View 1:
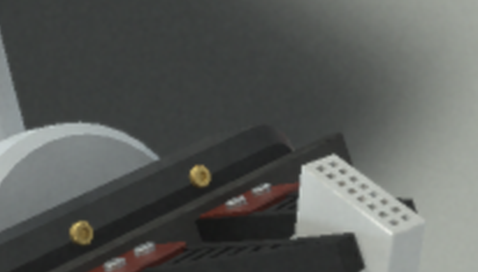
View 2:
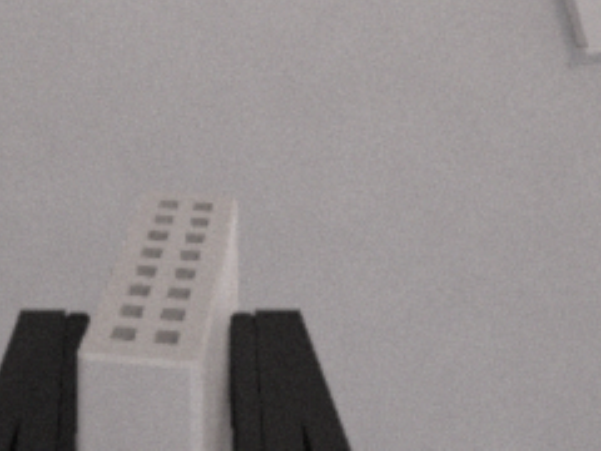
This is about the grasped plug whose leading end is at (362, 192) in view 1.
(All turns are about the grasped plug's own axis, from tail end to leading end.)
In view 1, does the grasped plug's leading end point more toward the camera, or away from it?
toward
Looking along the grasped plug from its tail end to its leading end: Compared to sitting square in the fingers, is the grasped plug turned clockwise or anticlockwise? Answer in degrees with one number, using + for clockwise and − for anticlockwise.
-9
